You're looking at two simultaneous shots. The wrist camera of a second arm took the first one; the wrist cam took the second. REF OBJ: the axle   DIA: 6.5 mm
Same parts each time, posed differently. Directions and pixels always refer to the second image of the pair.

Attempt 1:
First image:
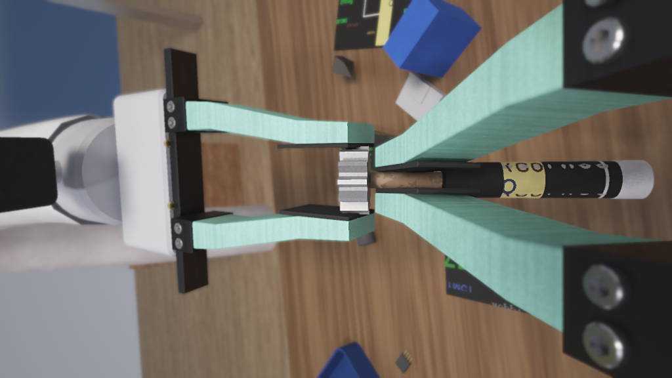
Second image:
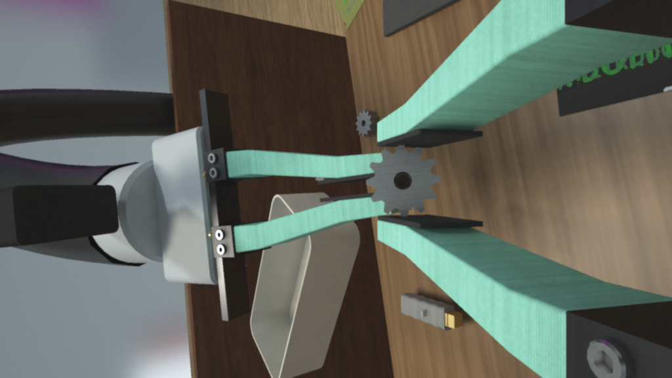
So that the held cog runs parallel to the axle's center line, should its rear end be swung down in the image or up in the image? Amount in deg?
0 degrees
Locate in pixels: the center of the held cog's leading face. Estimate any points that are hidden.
x=402, y=181
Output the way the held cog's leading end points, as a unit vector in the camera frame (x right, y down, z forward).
[0.17, 0.00, 0.99]

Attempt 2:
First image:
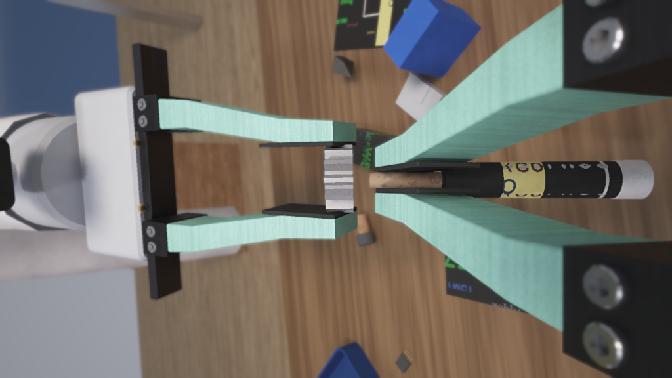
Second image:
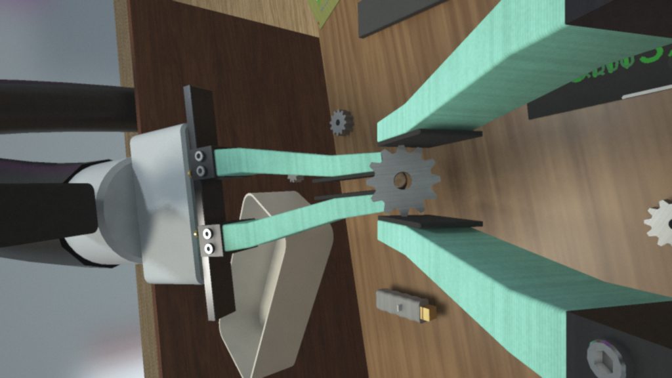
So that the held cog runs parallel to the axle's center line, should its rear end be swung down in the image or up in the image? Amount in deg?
0 degrees
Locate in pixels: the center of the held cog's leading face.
x=402, y=181
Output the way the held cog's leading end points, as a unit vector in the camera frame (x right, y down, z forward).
[0.17, 0.00, 0.99]

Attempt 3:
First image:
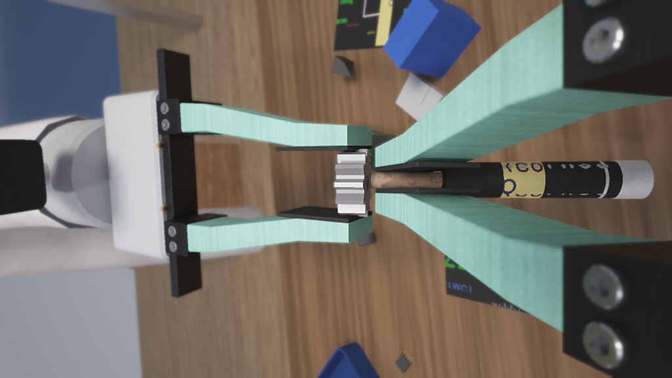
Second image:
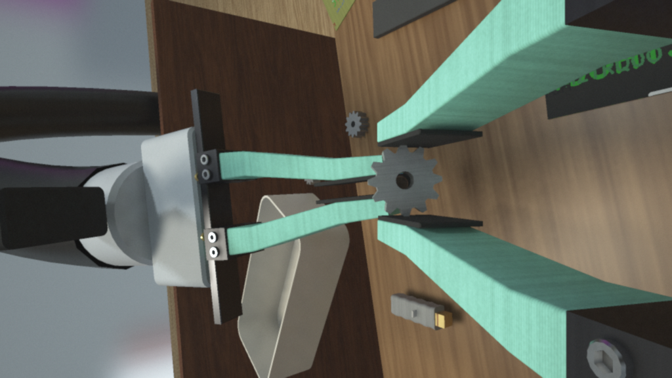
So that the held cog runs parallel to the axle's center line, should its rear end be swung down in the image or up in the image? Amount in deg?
0 degrees
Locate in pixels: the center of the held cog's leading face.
x=402, y=181
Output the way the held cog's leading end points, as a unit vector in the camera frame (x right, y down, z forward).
[0.07, 0.00, 1.00]

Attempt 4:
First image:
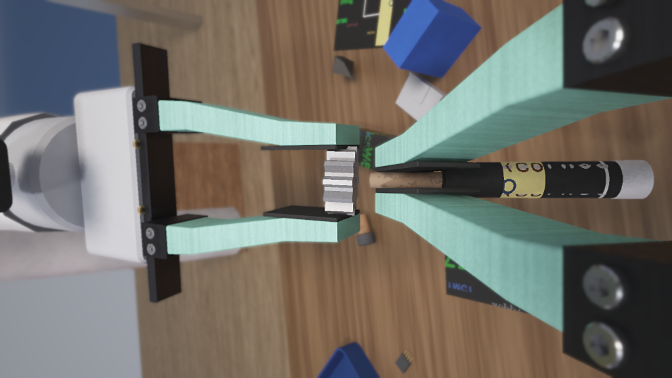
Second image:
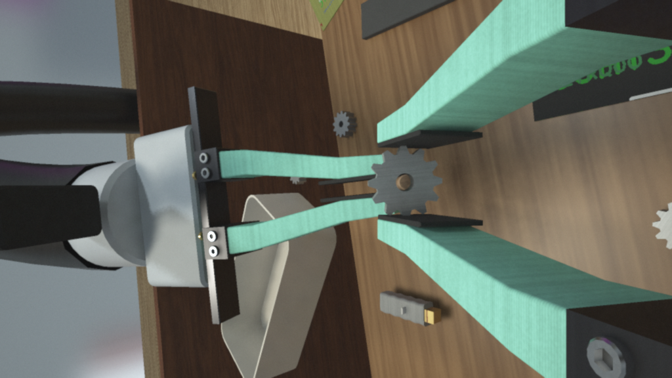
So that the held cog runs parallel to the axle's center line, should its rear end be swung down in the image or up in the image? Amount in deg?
Up, 2 degrees
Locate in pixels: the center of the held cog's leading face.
x=402, y=181
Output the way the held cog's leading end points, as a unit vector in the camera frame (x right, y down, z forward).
[0.06, -0.04, 1.00]

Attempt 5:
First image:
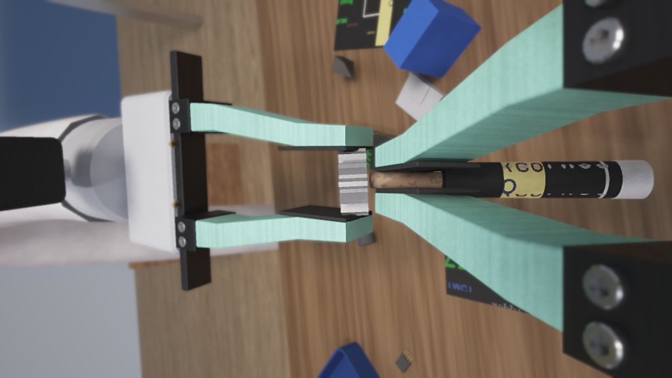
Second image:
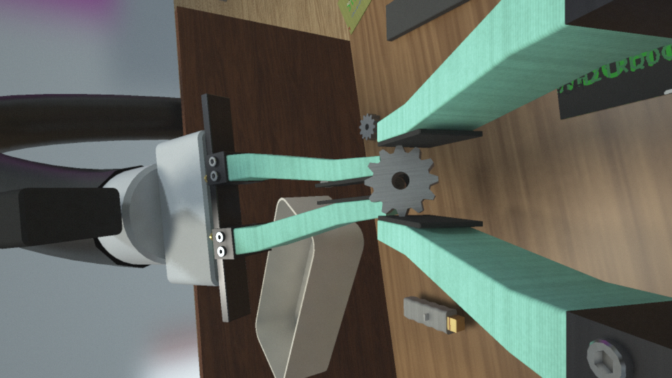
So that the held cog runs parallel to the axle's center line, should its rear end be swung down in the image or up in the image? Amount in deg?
Down, 2 degrees
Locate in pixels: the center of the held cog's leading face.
x=403, y=182
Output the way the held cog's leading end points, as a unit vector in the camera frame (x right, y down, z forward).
[0.27, 0.05, 0.96]

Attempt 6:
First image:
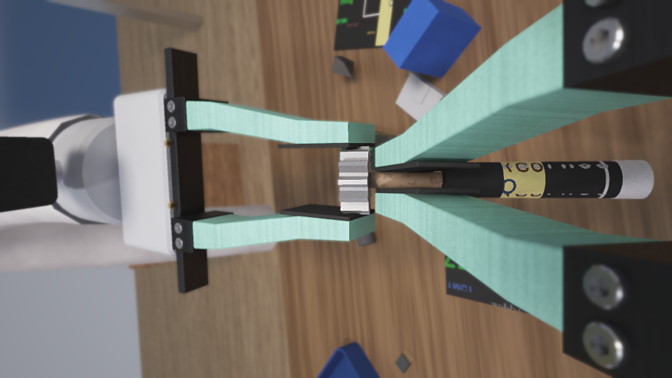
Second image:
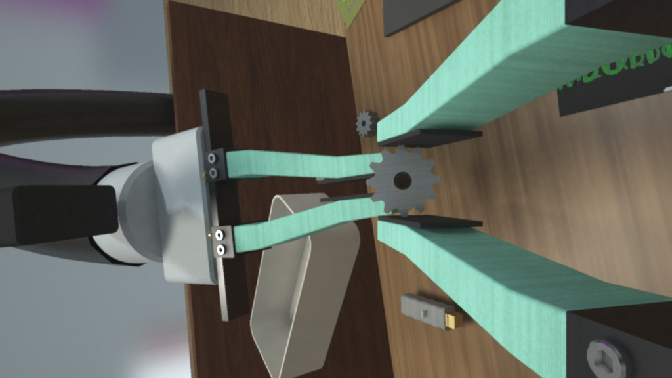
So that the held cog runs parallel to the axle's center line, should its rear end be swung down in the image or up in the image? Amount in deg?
0 degrees
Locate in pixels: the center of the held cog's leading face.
x=402, y=181
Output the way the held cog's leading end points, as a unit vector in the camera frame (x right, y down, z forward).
[0.17, 0.01, 0.99]
